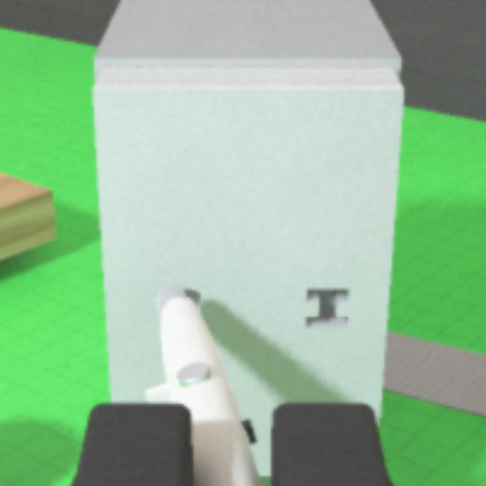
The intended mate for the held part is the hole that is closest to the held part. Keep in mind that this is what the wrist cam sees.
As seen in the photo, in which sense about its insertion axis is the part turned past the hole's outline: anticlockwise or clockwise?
anticlockwise

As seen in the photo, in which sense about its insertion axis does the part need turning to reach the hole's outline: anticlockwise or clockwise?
clockwise

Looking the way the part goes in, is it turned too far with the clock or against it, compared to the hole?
Against it

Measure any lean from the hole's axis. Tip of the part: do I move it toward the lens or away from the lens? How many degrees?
Toward the lens, 2°

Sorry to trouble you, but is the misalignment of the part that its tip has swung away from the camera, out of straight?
Yes

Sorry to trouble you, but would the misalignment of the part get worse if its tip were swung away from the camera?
Yes

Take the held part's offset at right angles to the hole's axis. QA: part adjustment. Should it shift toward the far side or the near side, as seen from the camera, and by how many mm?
Far side, 4.5 mm

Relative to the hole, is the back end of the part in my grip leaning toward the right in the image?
Yes

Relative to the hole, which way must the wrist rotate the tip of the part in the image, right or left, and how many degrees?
Right, 9 degrees

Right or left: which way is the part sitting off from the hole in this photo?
left

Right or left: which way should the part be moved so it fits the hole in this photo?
right
